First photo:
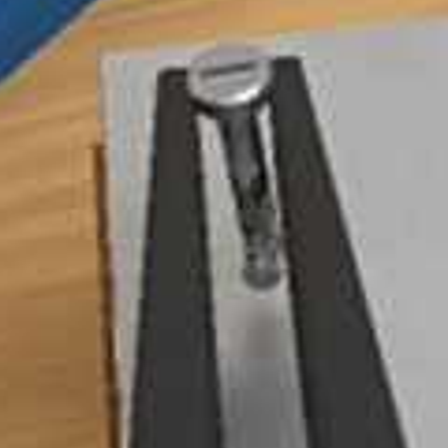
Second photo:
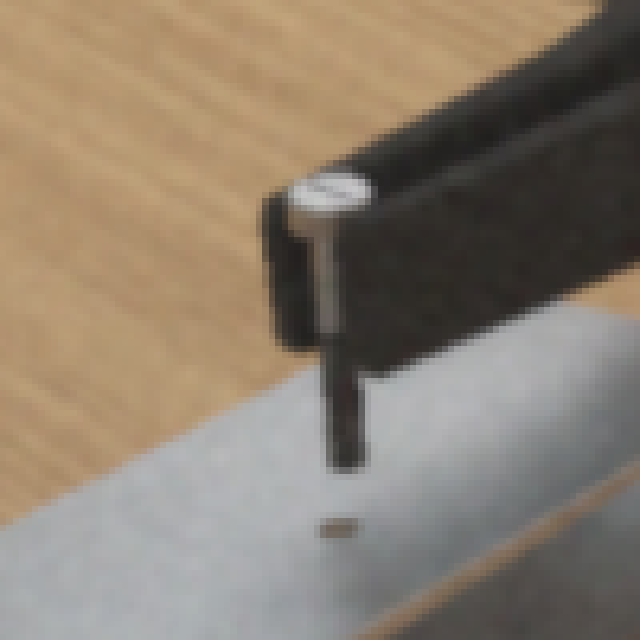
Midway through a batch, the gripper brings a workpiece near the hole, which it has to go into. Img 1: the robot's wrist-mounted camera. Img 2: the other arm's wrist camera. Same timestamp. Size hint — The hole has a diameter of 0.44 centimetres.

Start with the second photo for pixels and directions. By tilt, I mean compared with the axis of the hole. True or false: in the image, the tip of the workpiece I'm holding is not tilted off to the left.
False

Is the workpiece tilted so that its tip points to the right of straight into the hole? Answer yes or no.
no

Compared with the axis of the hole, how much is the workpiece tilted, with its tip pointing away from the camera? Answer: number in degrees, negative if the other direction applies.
4

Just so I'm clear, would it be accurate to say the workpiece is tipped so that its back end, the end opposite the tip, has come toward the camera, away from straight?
Yes

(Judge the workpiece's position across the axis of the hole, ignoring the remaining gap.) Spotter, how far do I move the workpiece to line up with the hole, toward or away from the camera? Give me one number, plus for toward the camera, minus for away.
+1 mm

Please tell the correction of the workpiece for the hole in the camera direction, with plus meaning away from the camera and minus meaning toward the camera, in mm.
-1 mm
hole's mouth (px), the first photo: (262, 273)
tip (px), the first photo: (264, 255)
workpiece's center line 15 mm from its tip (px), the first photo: (245, 158)
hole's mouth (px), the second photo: (340, 528)
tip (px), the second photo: (347, 463)
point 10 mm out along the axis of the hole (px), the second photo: (327, 429)
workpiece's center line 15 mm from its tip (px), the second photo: (337, 316)
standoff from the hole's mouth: 6 mm
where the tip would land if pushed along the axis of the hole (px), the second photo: (354, 519)
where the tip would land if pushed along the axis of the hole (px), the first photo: (265, 289)

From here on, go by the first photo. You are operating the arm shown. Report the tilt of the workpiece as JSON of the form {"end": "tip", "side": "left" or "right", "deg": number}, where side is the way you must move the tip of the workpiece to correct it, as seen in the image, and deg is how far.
{"end": "tip", "side": "left", "deg": 5}
